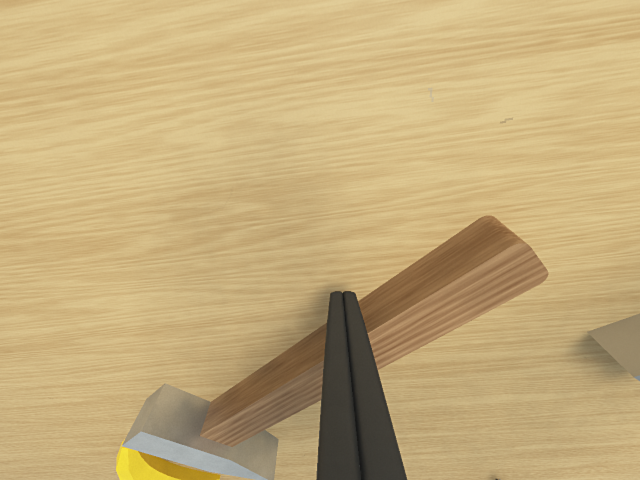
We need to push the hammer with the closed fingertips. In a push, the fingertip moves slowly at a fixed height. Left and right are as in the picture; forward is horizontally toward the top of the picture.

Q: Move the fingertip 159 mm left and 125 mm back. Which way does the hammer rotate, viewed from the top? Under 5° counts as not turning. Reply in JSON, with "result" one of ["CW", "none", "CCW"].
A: {"result": "CCW"}

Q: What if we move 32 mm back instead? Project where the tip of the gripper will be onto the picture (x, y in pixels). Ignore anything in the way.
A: (339, 340)
